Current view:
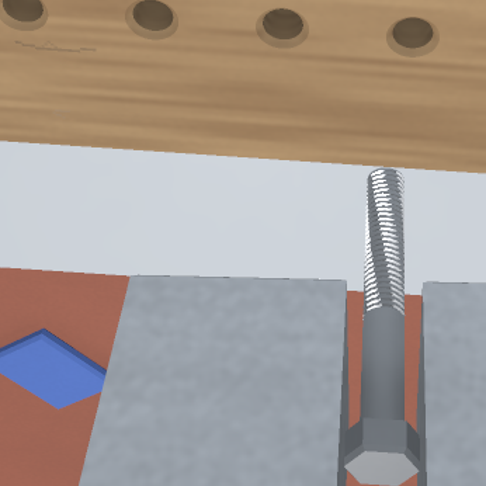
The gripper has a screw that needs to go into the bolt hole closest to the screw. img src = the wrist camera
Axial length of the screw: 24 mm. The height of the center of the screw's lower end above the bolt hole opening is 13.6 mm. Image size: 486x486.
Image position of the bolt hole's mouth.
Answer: [412, 37]
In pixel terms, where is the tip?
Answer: [385, 179]
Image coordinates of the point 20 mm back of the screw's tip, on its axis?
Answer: [382, 410]
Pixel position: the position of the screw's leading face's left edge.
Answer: [366, 179]
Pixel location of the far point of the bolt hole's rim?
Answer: [412, 52]
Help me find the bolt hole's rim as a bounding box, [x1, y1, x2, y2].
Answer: [392, 21, 433, 52]
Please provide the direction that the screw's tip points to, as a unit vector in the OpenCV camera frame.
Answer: [0.04, -0.65, 0.76]
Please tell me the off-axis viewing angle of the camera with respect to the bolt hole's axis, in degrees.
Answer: 41°
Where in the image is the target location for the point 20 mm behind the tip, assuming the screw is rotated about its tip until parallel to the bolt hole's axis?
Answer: [382, 410]
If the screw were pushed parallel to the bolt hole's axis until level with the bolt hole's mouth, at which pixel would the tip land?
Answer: [387, 63]
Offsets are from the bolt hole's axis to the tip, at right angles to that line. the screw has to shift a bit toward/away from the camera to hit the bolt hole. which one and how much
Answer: toward, 3.1 mm
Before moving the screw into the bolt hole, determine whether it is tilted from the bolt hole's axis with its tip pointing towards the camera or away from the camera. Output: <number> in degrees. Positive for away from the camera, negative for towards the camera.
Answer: 0
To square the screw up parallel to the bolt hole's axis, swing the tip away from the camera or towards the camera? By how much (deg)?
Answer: 0°
